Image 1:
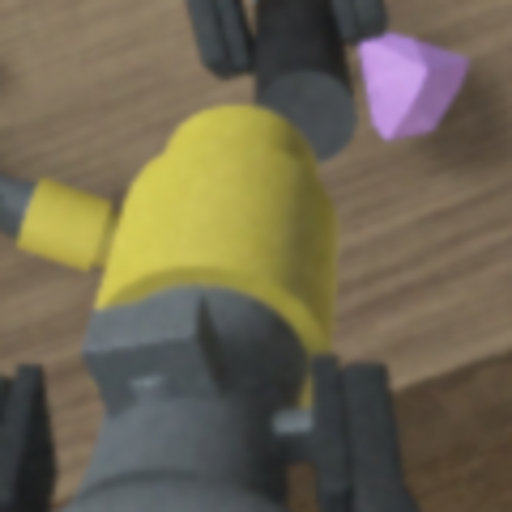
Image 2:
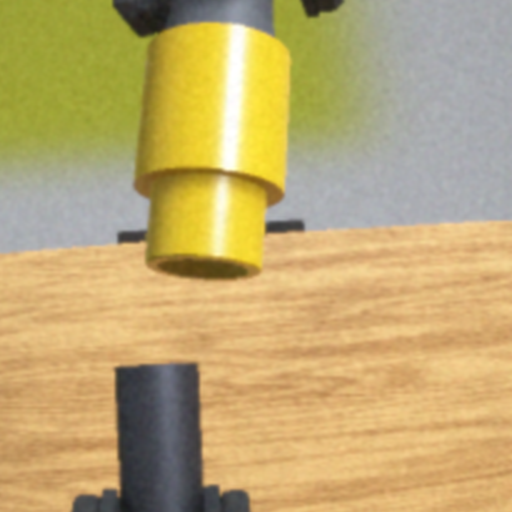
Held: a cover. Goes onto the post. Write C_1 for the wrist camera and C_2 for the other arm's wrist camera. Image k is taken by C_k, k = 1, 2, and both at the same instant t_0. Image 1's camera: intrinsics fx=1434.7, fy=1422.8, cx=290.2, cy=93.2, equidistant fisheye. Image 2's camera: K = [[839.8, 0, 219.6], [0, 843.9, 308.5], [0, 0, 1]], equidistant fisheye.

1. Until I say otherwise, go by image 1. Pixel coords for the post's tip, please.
(305, 119)

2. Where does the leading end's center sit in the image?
(240, 171)

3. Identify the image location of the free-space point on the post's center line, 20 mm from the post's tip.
(312, 194)

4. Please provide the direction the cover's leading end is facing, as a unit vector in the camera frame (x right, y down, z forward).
[0.06, -0.48, 0.88]

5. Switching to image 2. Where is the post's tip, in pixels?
(156, 365)

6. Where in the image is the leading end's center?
(202, 269)

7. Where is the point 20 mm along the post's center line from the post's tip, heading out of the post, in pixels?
(151, 231)

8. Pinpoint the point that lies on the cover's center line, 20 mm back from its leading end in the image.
(212, 141)

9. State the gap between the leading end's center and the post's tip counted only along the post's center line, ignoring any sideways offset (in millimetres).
14

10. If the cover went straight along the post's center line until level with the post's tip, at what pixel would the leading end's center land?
(206, 362)

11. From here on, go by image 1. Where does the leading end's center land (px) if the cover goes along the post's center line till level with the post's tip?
(241, 121)

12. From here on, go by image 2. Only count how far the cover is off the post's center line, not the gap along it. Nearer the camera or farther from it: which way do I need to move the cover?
Farther from it.

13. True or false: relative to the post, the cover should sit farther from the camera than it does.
True

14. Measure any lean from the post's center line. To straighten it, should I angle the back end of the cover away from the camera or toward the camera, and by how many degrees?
Toward the camera, 4 degrees

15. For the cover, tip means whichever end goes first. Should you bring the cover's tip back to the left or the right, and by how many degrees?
The right, 6°

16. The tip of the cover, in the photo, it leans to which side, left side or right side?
left

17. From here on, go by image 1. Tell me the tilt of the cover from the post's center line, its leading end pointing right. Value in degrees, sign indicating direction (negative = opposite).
5

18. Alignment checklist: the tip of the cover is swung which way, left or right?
right
